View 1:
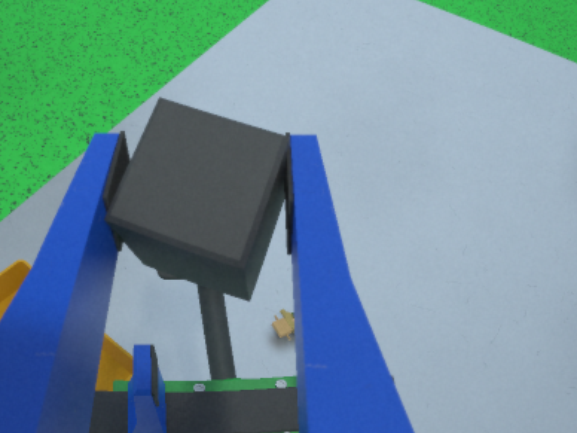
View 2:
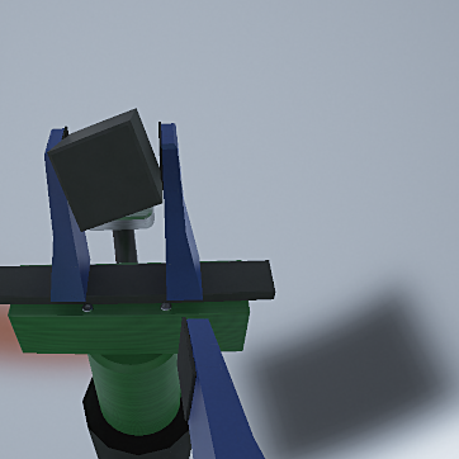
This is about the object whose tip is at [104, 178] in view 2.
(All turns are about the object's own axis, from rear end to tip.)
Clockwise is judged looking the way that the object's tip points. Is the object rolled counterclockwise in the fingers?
no
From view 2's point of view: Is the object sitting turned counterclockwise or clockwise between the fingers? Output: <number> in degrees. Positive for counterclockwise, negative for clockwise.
18.4
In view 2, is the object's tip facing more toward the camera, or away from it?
toward
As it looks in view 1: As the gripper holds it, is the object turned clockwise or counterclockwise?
clockwise
